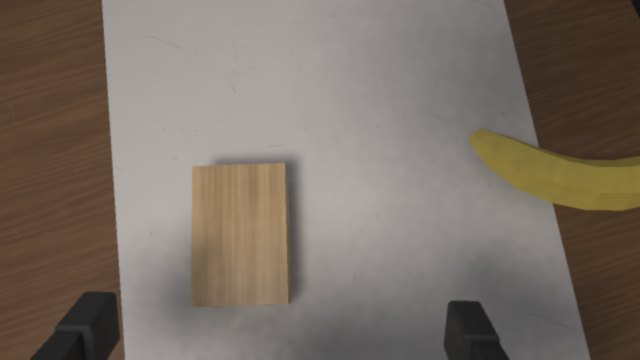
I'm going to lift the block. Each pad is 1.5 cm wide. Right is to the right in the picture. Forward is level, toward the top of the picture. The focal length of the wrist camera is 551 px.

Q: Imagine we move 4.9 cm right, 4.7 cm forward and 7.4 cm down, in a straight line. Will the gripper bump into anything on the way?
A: No
